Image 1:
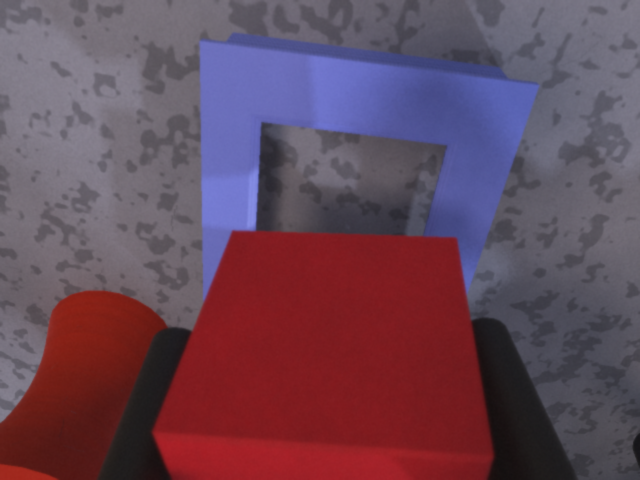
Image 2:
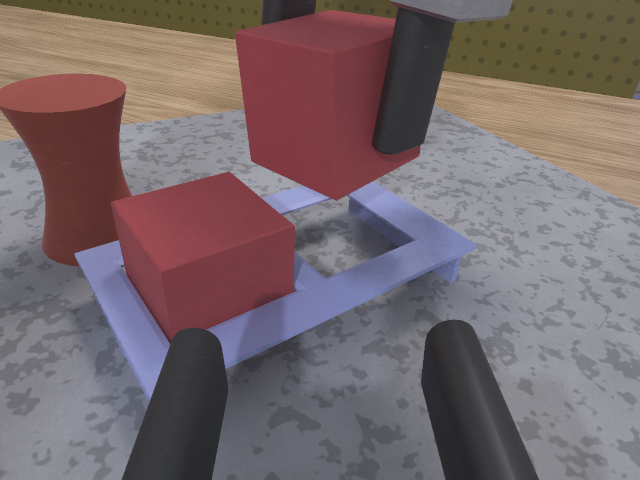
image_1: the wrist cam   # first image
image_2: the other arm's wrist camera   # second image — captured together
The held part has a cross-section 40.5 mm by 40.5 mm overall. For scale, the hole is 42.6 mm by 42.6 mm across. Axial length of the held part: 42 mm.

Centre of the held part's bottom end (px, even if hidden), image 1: [343, 311]
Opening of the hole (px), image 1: [342, 215]
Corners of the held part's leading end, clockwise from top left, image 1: [236, 230], [452, 237], [433, 377], [259, 368]
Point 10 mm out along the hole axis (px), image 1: [341, 238]
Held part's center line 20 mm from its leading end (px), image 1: [336, 393]
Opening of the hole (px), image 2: [337, 227]
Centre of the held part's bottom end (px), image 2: [334, 160]
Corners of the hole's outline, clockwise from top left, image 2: [259, 218], [345, 190], [416, 237], [325, 276]
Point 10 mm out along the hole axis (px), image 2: [338, 205]
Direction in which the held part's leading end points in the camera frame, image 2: [0.04, 0.82, 0.57]
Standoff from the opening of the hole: 30 mm
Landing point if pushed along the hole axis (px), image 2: [329, 232]
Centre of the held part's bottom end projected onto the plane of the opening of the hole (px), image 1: [344, 231]

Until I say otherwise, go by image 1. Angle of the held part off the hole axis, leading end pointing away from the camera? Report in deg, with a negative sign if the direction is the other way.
-4

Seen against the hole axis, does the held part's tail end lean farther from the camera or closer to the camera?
Farther

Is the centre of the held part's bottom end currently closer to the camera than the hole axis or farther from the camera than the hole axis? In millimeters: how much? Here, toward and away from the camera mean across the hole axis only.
5 mm farther

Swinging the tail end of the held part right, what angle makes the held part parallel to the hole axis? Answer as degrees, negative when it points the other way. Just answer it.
3

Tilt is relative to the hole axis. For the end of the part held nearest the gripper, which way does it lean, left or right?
left

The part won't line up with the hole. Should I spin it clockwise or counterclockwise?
Spin it 8° clockwise.
